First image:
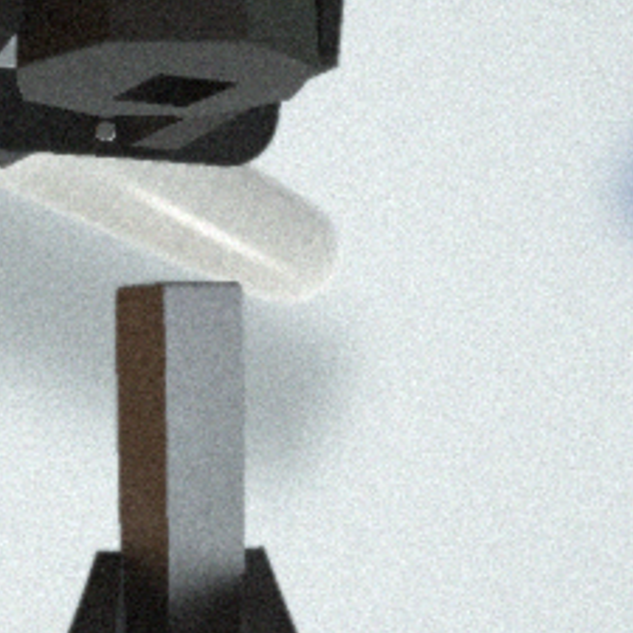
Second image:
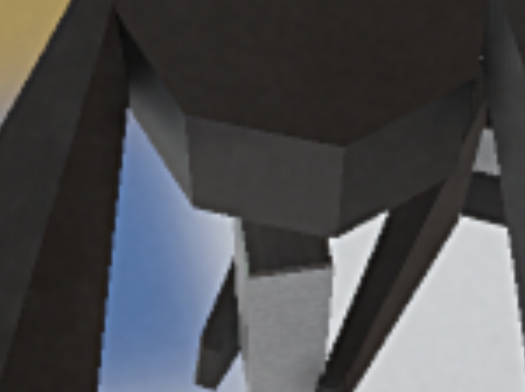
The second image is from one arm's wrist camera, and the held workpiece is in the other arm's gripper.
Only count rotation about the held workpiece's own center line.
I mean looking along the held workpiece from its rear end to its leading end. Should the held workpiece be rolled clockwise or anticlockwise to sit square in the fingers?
anticlockwise

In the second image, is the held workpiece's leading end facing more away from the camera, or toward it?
toward

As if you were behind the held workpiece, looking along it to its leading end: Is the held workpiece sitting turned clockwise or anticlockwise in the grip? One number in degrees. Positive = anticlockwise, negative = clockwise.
-29
